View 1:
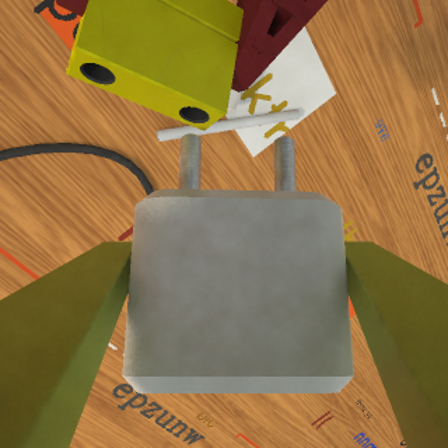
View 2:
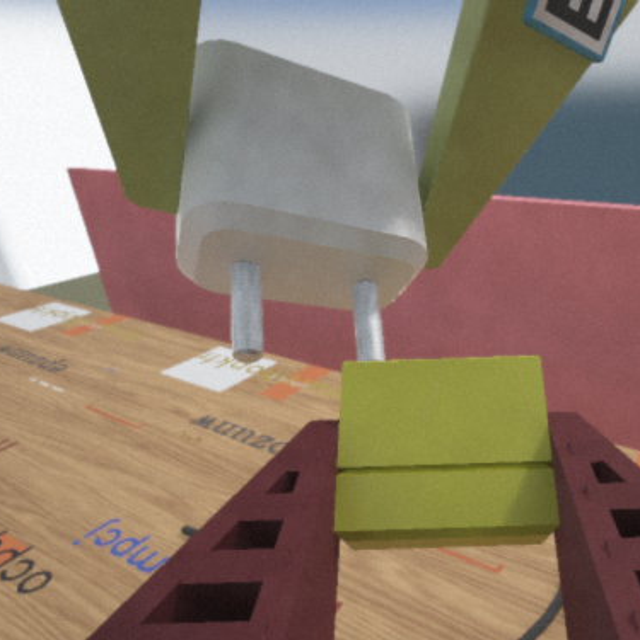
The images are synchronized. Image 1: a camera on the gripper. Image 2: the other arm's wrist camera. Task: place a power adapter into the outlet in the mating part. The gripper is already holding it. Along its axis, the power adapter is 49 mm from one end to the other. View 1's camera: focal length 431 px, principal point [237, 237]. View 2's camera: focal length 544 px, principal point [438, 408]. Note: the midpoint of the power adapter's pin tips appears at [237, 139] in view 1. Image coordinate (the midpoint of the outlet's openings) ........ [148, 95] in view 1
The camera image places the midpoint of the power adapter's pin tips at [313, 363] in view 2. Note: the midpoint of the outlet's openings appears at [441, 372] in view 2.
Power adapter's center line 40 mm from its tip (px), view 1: [237, 339]
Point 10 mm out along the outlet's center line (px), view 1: [138, 144]
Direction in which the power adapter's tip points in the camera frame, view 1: [0.00, -0.96, 0.29]
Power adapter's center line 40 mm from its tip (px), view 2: [300, 150]
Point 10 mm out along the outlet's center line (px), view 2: [439, 316]
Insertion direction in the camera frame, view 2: [0.03, 0.92, -0.40]
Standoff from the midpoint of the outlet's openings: 1.7 mm
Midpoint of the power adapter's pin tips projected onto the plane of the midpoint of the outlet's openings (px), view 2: [312, 373]
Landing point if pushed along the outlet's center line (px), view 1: [238, 131]
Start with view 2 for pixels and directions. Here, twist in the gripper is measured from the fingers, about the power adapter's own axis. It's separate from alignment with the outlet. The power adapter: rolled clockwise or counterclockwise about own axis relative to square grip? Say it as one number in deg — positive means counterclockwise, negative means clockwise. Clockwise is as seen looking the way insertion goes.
-3
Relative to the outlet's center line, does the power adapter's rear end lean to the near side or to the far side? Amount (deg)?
Near side, 6°
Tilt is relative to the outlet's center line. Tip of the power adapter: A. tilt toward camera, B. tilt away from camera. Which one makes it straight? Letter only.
A
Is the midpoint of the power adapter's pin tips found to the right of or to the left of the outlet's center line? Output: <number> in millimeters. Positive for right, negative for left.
-19.3
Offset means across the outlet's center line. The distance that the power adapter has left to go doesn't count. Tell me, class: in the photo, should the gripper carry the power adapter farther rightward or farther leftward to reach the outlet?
It should carry it farther rightward.
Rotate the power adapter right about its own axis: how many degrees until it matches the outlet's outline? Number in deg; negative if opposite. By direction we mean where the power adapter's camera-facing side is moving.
-29
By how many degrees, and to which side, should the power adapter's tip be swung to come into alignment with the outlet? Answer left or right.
6 degrees, left
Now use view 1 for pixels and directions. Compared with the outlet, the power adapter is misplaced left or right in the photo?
Right
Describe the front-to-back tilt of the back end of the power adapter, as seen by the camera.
Leaning toward the camera
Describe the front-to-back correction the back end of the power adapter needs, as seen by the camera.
Leaning away from the camera
